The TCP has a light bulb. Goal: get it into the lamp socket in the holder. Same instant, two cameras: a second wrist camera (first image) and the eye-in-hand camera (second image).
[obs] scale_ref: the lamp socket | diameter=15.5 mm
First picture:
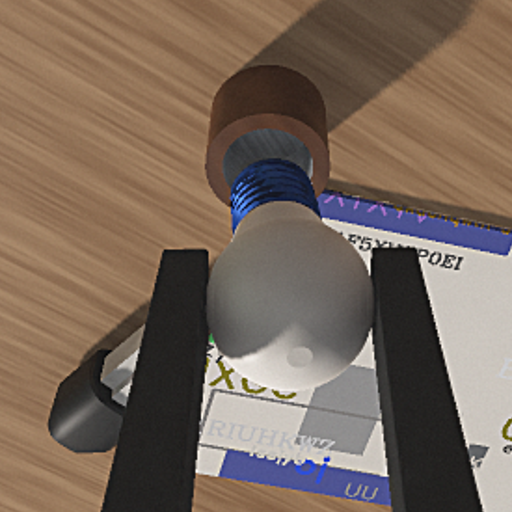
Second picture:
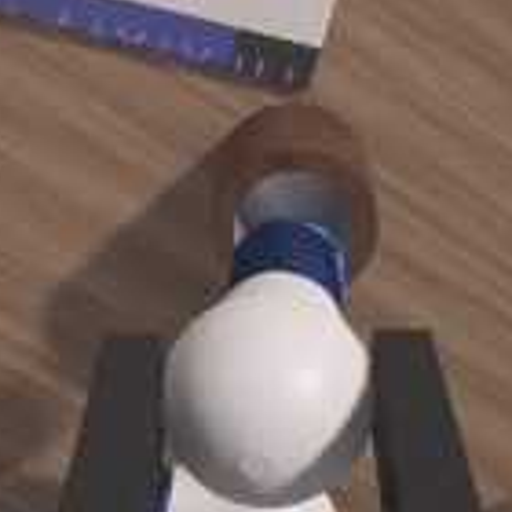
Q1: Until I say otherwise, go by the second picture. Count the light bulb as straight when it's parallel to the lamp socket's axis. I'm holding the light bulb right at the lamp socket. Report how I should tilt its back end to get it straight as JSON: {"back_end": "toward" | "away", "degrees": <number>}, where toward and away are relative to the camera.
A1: {"back_end": "toward", "degrees": 5}

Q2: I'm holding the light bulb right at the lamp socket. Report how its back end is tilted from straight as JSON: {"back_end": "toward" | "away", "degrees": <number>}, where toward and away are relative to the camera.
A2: {"back_end": "away", "degrees": 5}

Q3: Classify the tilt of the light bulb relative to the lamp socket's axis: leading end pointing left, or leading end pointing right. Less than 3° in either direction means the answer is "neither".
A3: Right

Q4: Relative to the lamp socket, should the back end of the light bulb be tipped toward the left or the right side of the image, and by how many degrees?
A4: Toward the right side, 5 degrees

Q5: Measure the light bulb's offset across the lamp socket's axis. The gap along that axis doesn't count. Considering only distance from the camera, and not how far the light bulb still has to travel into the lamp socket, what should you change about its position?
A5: Move it closer to the camera

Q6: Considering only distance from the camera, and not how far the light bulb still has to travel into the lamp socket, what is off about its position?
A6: It is too far from the camera

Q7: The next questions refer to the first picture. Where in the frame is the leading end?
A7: (271, 193)

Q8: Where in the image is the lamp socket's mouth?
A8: (267, 167)

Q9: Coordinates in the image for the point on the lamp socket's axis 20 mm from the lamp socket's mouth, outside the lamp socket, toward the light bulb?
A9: (266, 241)

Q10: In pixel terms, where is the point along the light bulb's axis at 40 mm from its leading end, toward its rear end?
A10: (299, 356)

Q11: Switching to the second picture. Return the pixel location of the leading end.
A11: (289, 263)

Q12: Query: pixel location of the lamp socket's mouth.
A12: (294, 228)

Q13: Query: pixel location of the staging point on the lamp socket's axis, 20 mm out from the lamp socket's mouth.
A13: (297, 299)

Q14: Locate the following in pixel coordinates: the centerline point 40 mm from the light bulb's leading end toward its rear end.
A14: (257, 465)

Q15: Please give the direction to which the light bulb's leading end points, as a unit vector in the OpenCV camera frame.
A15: [0.11, -0.54, 0.83]

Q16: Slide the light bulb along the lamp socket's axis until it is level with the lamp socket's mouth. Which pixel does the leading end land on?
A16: (289, 234)

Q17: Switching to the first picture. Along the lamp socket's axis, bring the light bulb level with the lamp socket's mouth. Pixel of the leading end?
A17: (271, 163)
